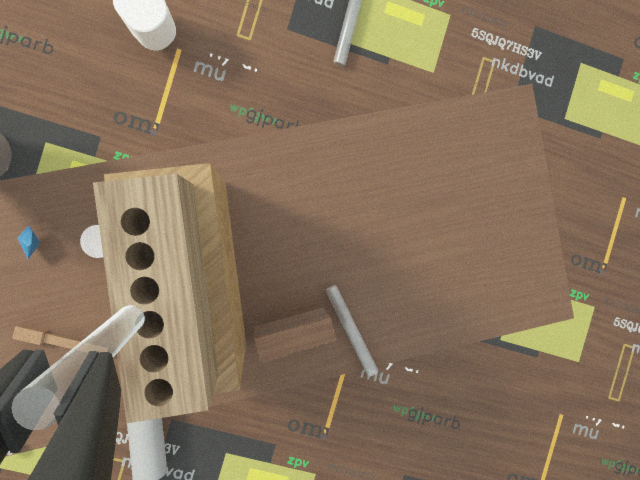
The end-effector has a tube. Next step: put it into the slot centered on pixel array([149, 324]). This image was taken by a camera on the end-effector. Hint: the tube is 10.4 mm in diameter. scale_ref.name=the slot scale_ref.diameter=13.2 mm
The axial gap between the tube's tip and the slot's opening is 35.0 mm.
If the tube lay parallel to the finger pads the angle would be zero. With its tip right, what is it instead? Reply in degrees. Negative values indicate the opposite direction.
-7

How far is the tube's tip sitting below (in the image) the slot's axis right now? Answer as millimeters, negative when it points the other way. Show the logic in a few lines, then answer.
Tip at (131, 317), slot at (149, 324)
Gap along the axis ≈ 35.0 mm
Pushed straight in, it lands at (151, 303)
Its miss has a component of 20.9 px toward the top of the picture
Scale that way ≈ 2.12 px/mm
Offset = 20.9 / 2.12 = 9.9 mm
Final answer: -9.9

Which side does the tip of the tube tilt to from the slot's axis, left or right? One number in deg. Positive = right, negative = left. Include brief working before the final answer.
Tip at (131, 317)
50 mm back along its center line: (86, 360)
If it were straight, that would be at (86, 349)
The difference has a component of 0.1 px right
At about 3.56 px/mm, that's 0.1 / 3.56 = 0.0 mm
Its tail end leans asin(0.0 / 50) = 0° that way
Final answer: 0

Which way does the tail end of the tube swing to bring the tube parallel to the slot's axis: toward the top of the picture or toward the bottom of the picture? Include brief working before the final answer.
Tip at (131, 317)
50 mm back along its center line: (86, 360)
If it were straight, that would be at (86, 349)
The difference has a component of 11.0 px toward the bottom of the picture
At about 3.37 px/mm, that's 11.0 / 3.37 = 3.3 mm
Its tail end leans asin(3.3 / 50) = 4° that way, so its tip points toward the top of the picture
Final answer: up
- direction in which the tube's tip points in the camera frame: [-0.12, -0.09, 0.99]
